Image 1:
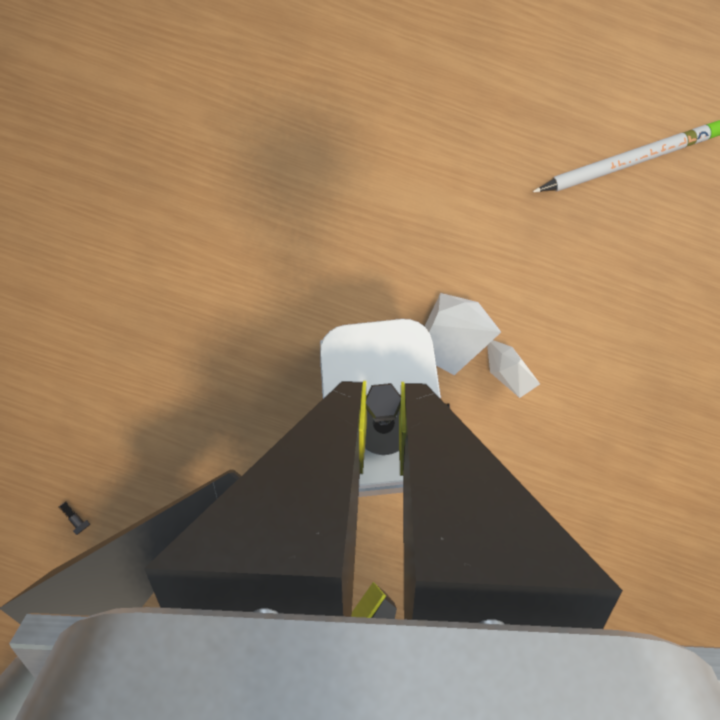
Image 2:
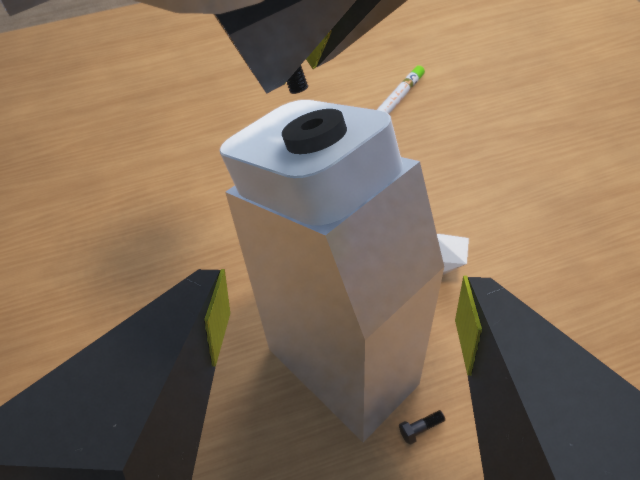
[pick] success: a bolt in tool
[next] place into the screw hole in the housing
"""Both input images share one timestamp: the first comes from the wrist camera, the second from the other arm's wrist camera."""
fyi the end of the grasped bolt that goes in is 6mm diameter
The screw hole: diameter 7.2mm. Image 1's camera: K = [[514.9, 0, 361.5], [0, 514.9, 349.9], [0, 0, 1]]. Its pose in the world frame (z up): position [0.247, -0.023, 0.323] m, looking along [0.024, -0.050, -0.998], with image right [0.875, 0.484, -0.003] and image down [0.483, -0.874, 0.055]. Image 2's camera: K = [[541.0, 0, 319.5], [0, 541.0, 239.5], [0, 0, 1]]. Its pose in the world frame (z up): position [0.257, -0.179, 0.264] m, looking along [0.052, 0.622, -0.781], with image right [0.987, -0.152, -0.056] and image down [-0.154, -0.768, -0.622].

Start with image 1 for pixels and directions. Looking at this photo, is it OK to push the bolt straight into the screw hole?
Yes. It's lined up and straight, so guide it straight in.
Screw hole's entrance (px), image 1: (383, 422)
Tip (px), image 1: (383, 415)
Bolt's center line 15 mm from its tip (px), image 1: (383, 405)
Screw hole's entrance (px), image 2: (311, 124)
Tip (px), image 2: (299, 89)
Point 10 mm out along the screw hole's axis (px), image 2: (301, 93)
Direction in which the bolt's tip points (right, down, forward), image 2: [0.30, 0.78, 0.55]
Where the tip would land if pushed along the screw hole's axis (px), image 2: (311, 124)
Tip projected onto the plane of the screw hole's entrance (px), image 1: (383, 422)
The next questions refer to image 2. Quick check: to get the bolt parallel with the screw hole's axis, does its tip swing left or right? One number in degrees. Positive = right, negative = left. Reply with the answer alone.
0
